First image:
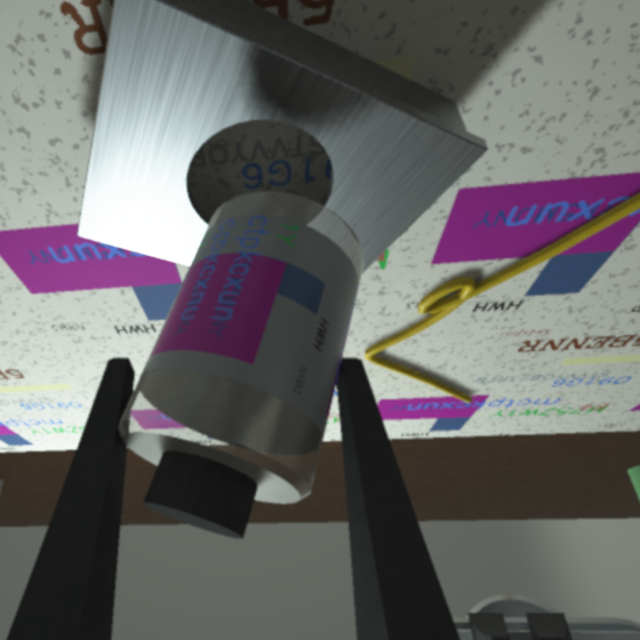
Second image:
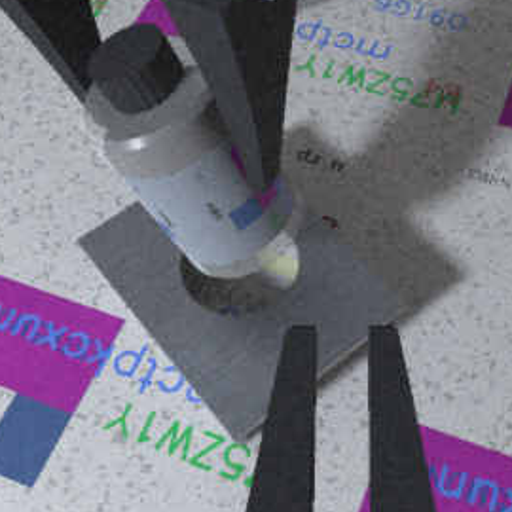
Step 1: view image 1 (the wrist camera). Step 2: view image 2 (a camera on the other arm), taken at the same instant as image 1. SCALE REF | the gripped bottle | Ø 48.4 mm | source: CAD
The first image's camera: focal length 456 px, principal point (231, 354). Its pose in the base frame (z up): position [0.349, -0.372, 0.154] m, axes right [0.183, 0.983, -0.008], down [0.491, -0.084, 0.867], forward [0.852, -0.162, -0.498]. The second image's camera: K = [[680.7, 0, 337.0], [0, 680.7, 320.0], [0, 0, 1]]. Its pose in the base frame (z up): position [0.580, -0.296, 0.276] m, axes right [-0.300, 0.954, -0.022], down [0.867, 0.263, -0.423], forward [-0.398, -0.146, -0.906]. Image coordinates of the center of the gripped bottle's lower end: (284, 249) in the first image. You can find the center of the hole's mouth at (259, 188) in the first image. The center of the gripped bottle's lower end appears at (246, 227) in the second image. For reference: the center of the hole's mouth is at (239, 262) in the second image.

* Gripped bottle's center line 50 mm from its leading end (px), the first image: (235, 393)
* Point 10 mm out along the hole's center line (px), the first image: (259, 209)
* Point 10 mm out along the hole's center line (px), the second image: (235, 250)
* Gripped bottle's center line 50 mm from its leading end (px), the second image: (181, 134)
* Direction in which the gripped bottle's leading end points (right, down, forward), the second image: [0.30, 0.49, 0.82]
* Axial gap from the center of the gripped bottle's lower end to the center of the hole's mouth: 29 mm
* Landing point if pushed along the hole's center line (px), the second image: (256, 266)
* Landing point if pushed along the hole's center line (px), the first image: (280, 184)
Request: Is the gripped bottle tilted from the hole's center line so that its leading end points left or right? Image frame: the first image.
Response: Right
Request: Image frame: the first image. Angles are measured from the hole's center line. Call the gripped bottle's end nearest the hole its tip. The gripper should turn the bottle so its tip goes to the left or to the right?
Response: So the tip goes to the left.
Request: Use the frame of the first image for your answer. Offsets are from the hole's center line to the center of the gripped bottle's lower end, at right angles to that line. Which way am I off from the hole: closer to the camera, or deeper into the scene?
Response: Closer to the camera.
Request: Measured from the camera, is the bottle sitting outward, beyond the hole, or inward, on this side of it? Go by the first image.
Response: Inward
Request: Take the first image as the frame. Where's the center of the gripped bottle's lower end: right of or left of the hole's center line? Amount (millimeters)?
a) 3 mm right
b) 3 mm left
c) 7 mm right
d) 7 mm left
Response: c
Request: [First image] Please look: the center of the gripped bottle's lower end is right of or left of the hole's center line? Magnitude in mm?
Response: Right, 7 mm
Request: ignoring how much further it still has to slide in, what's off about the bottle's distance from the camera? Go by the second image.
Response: it's too close
